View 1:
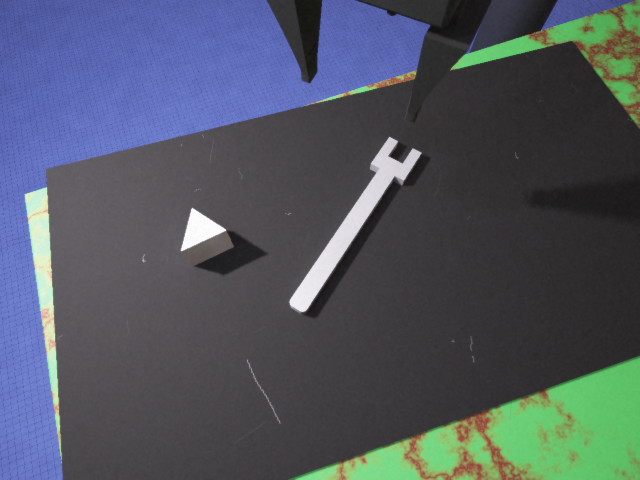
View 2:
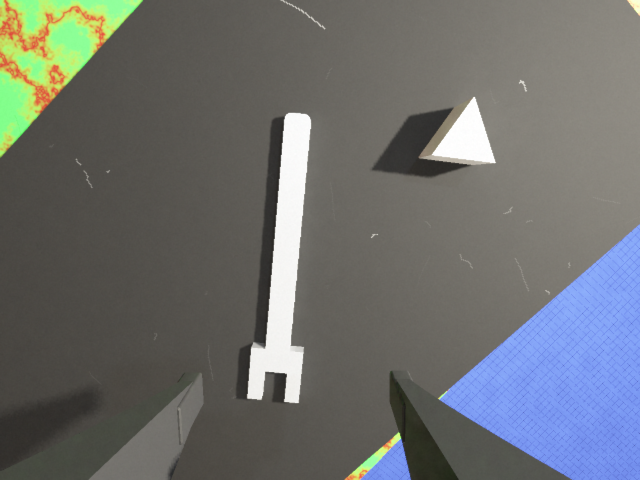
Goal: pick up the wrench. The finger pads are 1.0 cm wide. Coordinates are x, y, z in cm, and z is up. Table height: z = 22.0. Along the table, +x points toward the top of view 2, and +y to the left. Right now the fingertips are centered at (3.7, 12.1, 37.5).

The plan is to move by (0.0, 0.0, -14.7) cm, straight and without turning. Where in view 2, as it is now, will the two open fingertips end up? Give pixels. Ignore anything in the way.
(260, 286) and (355, 285)

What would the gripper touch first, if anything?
Nothing
